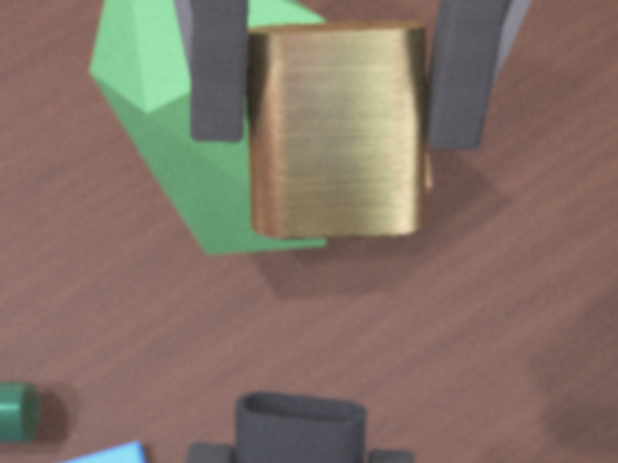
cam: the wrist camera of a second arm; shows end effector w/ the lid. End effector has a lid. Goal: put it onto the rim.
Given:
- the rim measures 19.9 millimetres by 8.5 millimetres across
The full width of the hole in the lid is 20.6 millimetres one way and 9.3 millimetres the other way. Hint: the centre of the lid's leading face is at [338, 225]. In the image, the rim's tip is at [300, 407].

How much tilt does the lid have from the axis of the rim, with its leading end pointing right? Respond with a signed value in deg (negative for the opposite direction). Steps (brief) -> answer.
Leading end at [338, 225]
20 mm back along its center line: [335, 83]
If it were straight, that would be at [341, 83]
The difference has a component of 5.5 px left
At about 7.4 px/mm, that's 5.5 / 7.4 = 0.7 mm
Its tail end leans asin(0.7 / 20) = 2° that way, so its leading end points right
Answer: 2
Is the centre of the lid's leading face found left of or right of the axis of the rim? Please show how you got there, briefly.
Leading end at [338, 225], rim at [300, 407]
Gap along the axis ≈ 28.5 mm
Pushed straight on, it lands at [334, 411]
Its miss has a component of 34.1 px right
Scale that way ≈ 6.77 px/mm
Offset = 34.1 / 6.77 = 5.0 mm
Answer: Right
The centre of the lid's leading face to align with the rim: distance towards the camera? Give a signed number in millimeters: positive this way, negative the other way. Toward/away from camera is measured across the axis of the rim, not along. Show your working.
Leading end at [338, 225], rim at [300, 407]
Gap along the axis ≈ 28.5 mm
Pushed straight on, it lands at [334, 411]
Its miss has a component of 4.0 px closer to the camera
Scale that way ≈ 2.92 px/mm
Offset = 4.0 / 2.92 = 1.4 mm
Answer: -1.4
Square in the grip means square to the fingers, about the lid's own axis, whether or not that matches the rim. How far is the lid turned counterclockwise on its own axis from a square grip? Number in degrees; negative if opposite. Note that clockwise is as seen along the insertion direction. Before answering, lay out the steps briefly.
Across its leading end, its midline runs from [251, 228] to [424, 222]
Square in the fingers, that would run from [251, 229] to [424, 221]
So it's rolled about 2° clockwise
Answer: -2
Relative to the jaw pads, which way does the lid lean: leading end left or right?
Right
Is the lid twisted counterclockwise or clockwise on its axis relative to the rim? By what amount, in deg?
Counterclockwise, 16 deg
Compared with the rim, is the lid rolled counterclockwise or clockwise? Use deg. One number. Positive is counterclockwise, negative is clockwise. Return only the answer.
16
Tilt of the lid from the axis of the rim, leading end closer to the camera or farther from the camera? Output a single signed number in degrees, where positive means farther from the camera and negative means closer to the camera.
0
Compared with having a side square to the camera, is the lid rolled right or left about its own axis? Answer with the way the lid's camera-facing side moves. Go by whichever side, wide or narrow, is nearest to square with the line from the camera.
Right
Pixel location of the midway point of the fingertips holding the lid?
[334, 130]
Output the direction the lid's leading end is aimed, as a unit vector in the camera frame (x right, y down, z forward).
[0.03, 0.96, 0.27]
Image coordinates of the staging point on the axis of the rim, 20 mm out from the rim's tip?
[301, 279]
